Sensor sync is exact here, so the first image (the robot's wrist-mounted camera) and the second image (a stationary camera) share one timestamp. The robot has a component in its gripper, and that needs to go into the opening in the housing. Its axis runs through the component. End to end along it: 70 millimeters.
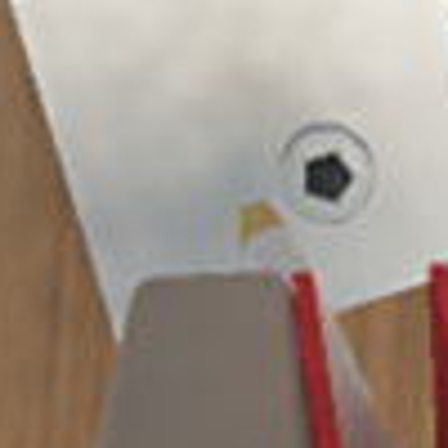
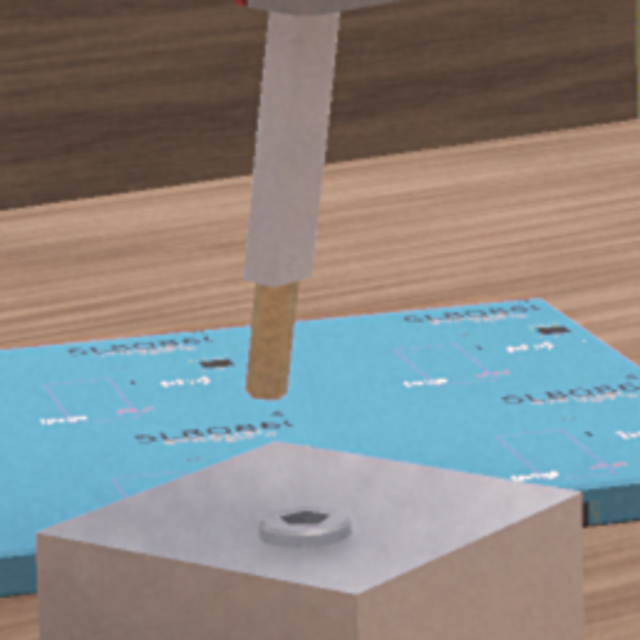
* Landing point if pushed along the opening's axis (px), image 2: (269, 502)
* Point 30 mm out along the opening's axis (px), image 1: (359, 339)
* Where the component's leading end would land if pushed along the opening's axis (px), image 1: (254, 173)
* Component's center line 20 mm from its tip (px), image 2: (286, 195)
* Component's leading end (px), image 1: (258, 223)
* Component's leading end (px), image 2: (265, 394)

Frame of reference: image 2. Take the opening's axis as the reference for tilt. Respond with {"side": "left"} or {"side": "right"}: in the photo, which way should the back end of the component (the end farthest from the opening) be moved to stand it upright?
{"side": "left"}

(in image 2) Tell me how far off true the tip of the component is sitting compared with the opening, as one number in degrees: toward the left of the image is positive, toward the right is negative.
7°
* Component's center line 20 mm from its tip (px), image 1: (297, 317)
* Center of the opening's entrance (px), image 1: (328, 177)
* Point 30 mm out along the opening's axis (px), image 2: (296, 211)
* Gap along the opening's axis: 11 mm
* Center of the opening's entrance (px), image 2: (304, 518)

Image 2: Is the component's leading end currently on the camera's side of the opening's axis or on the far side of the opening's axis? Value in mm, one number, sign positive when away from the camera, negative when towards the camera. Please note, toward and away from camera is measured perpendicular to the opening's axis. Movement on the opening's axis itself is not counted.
+6

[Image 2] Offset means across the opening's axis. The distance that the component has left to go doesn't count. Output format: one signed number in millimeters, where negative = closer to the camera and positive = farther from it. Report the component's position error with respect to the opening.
6

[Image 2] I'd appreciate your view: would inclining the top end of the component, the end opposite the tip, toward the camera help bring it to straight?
No

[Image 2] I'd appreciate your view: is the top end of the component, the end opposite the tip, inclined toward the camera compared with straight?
Yes

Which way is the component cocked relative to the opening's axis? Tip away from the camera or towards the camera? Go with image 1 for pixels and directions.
Away

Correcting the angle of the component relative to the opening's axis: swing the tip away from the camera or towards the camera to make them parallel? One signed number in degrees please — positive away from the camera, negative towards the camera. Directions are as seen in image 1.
-4
